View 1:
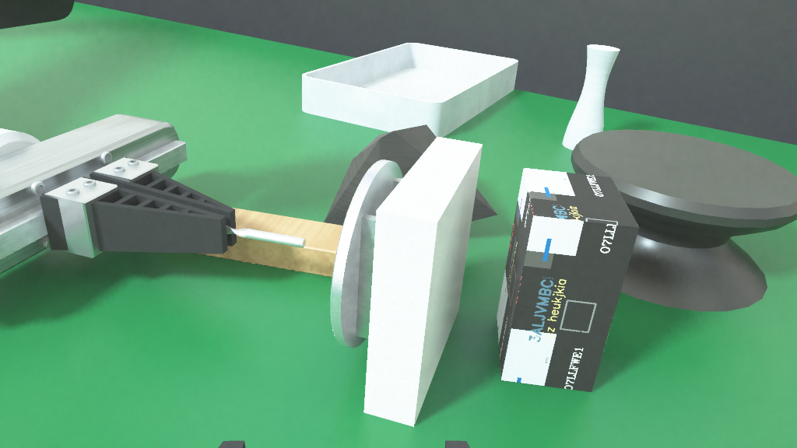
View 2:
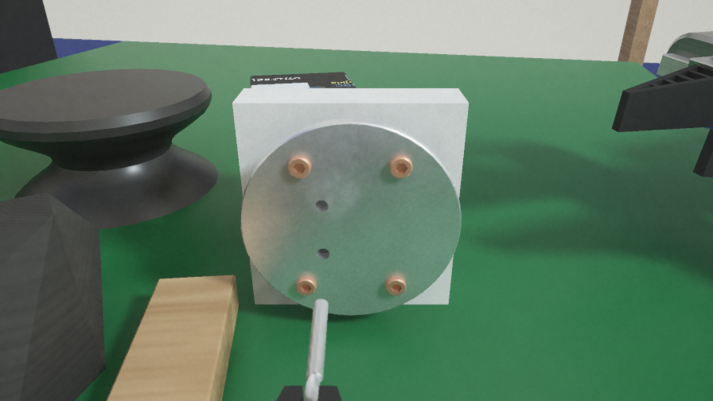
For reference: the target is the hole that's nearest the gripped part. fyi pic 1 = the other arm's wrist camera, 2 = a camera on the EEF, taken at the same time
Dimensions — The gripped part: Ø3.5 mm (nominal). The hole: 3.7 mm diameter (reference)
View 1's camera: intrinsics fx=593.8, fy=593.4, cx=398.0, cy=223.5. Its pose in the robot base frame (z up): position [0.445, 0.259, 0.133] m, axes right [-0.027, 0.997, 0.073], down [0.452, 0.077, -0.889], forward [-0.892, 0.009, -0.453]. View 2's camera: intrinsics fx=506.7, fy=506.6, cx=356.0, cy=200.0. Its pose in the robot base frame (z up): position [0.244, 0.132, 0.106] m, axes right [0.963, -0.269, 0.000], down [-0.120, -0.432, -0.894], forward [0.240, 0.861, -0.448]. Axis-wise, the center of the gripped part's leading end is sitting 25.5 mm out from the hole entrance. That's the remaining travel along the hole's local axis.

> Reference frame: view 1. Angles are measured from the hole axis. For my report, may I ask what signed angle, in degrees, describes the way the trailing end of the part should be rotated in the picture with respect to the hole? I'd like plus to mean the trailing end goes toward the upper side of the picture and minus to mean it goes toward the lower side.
+2.5°
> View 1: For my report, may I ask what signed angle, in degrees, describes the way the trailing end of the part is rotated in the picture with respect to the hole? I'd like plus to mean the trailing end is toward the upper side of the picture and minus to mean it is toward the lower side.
-2.5°
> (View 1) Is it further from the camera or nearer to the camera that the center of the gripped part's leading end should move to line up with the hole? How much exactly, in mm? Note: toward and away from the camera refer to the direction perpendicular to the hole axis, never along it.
further, 2.1 mm
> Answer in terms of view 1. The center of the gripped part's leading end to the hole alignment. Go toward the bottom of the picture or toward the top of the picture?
down
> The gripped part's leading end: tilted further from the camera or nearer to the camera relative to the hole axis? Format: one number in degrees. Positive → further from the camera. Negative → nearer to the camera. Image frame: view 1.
-1.4
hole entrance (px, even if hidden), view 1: (373, 262)
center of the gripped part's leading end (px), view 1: (304, 243)
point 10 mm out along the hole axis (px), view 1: (346, 256)
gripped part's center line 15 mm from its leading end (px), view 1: (265, 236)
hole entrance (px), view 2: (323, 254)
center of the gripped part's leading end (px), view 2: (321, 303)
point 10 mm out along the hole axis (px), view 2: (321, 274)
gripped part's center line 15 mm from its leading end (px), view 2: (317, 350)
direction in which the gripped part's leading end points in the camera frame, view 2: [0.00, -0.49, 0.87]
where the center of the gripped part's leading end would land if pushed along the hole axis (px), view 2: (326, 246)
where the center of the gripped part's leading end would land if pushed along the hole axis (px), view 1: (372, 258)
